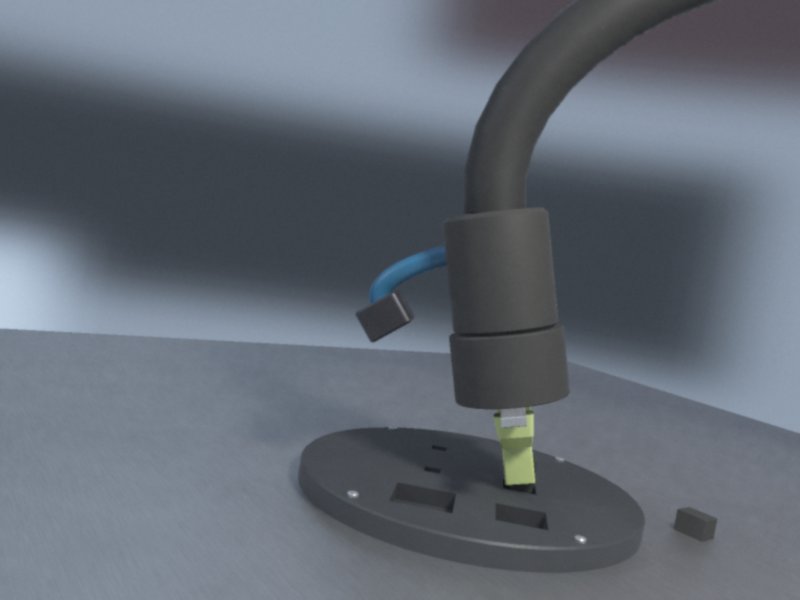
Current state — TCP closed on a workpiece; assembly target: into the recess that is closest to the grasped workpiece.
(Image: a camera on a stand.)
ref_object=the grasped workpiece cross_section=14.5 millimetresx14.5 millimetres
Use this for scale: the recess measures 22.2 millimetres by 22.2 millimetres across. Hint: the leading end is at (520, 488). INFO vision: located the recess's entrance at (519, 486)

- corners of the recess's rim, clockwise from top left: (502, 478), (535, 484), (536, 494), (502, 488)
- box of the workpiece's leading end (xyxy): [510, 483, 531, 493]
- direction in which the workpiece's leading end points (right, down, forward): [-0.15, 0.99, 0.08]
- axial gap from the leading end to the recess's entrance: 0 mm
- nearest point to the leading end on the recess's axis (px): (519, 486)
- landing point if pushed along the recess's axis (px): (520, 488)
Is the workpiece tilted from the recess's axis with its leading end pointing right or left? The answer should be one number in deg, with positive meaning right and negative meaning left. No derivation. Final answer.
0
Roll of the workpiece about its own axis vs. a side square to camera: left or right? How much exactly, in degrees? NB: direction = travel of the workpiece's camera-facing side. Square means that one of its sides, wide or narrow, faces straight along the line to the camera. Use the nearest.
4° right
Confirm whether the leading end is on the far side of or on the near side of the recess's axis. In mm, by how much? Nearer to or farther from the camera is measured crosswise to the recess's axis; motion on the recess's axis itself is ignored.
Unclear from this view: somewhere between 10 mm to the near side and 1 mm to the far side. A closer look or another angle would help.
